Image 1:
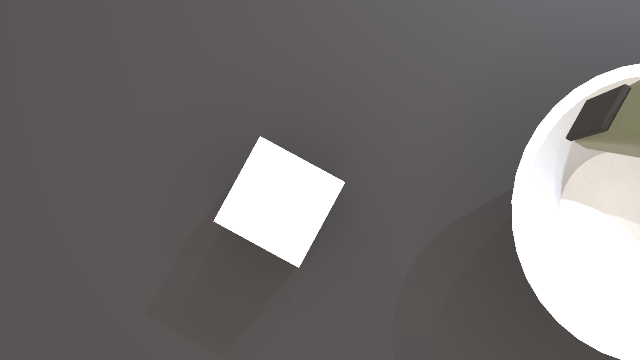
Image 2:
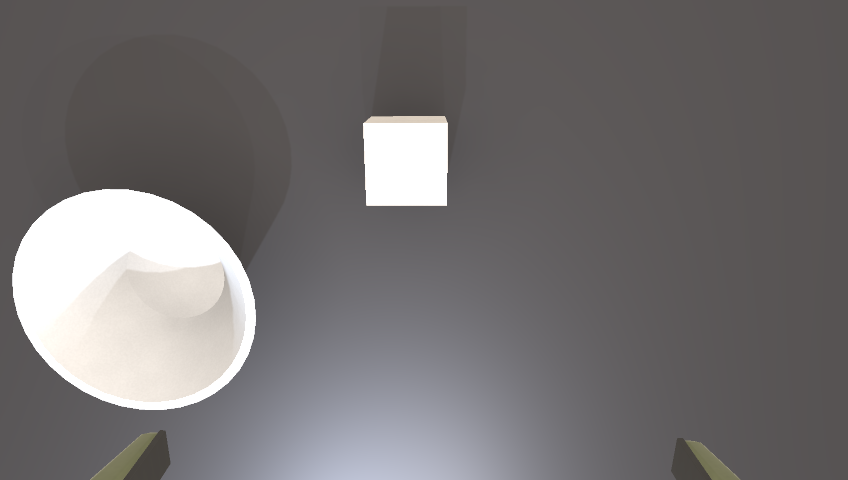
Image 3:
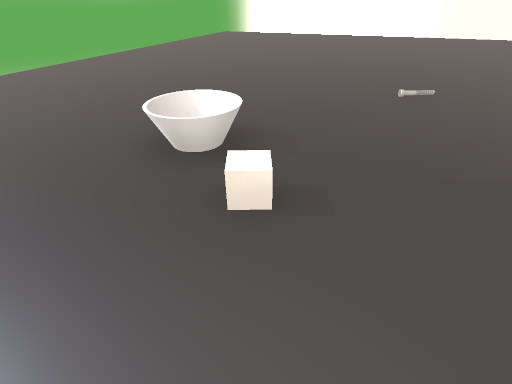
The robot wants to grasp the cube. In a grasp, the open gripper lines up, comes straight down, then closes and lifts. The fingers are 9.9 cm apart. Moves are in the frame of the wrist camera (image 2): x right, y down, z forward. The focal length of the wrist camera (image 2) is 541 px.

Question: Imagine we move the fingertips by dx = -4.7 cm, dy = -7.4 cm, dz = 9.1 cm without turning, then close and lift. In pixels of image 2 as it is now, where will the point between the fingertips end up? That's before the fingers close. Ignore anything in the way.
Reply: (293, 150)

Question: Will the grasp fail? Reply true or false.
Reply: true
